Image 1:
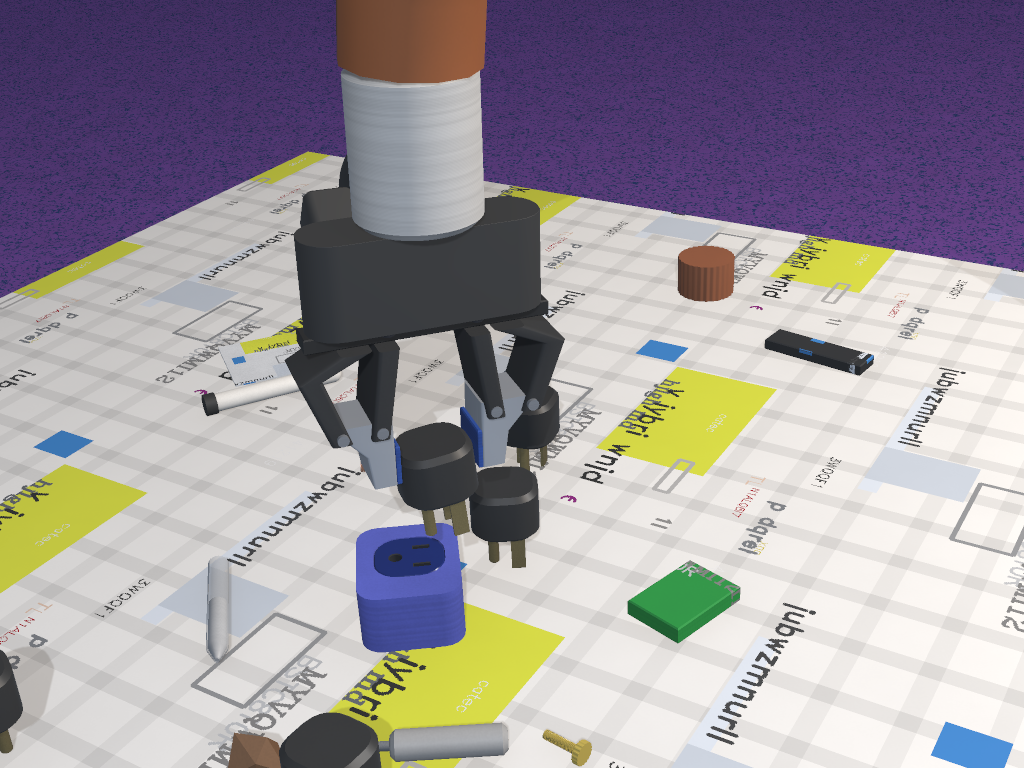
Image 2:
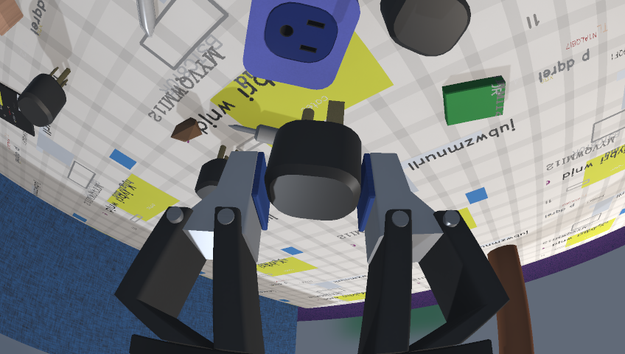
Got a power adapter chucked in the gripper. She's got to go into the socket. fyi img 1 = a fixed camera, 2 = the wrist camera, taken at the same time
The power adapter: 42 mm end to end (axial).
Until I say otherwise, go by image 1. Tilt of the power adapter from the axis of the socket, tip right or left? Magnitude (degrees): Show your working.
Tip at (445, 529)
30 mm back along its center line: (434, 466)
If it were straight, that would be at (440, 466)
The difference has a component of 5.6 px left
At about 2.55 px/mm, that's 5.6 / 2.55 = 2.2 mm
Its back end leans asin(2.2 / 30) = 4° that way, so its tip points right
So: 4 degrees right
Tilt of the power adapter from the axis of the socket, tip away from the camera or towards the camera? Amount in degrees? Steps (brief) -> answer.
If it were straight, the power adapter would be seen about 56° from end-on
It's seen about 56° from end-on
Its back end leans 56 - 56 = 0°
So: 0 degrees
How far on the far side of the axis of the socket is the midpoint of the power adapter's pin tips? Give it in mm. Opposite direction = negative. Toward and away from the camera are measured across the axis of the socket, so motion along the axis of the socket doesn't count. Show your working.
Image 1: tip at (445, 529), socket at (409, 556)
Image 2: tip at (323, 112), socket at (300, 33)
Let g be the gap along the axis, d the offset away from image 1's camera, and s the offset to the right in image 1
s ≈ 15.9 mm
In image 1 it looks 9.2 mm out along the axis: 0.81 g + 0.58 d - 0.01 s = 9.2
In image 2 it looks 29.9 mm out along the axis: 0.46 g - 0.88 d + 0.07 s = 29.9
Solving: g = 25.5 mm, d = -19.4 mm
So: -19.4
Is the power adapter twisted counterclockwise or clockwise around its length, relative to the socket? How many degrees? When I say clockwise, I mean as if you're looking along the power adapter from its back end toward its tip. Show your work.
Across its tip, its midline runs from (426, 535) to (464, 523)
Matched to the socket, that would run from (425, 532) to (465, 526)
So it's rolled about 15° counterclockwise
So: 15 degrees counterclockwise
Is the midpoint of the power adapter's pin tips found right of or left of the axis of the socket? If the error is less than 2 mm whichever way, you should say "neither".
right
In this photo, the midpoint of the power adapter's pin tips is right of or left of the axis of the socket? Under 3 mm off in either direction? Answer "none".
right
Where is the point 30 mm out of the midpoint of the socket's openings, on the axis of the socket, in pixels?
(403, 497)
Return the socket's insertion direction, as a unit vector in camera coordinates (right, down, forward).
[0.04, 0.88, 0.48]
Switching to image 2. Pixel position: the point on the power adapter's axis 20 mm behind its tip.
(318, 148)
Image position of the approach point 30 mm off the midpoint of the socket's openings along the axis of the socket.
(293, 72)
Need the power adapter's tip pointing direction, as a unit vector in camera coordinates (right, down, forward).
[0.11, -0.80, 0.59]
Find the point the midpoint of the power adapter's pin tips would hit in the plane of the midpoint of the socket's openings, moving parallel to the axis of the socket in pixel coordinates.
(324, 76)
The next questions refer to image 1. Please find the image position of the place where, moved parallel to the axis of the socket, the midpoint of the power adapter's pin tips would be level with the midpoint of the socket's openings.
(449, 579)
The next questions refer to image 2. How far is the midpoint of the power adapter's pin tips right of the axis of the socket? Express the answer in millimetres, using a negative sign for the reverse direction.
+12.2
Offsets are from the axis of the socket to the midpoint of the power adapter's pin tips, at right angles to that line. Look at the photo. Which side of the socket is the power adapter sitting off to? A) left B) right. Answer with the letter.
B
